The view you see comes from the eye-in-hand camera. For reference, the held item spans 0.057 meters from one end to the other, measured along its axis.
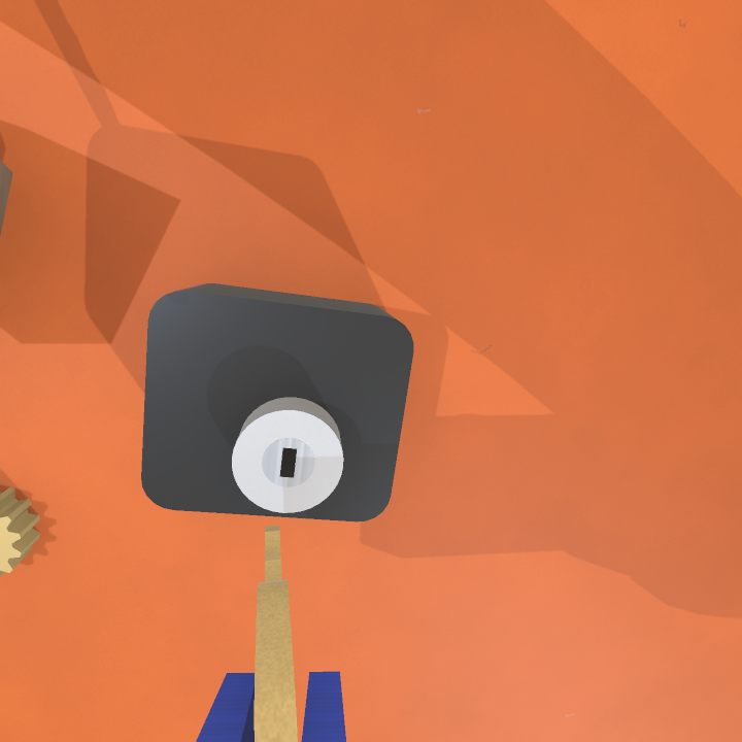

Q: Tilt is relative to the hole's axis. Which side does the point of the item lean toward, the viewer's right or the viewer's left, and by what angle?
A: The viewer's left, 5°
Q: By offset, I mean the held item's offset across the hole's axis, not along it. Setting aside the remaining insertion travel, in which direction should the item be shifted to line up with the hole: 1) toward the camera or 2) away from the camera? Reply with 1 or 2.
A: 1
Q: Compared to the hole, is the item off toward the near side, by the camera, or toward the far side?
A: Toward the far side, 4.6 mm.
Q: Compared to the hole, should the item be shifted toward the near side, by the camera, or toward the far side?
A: Toward the near side, 4.6 mm.
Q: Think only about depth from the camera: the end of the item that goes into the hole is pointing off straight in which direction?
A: Away from the camera
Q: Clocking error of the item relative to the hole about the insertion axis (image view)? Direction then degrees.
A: CCW 7 deg
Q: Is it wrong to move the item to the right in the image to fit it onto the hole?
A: No
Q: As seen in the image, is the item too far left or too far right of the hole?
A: Too far left
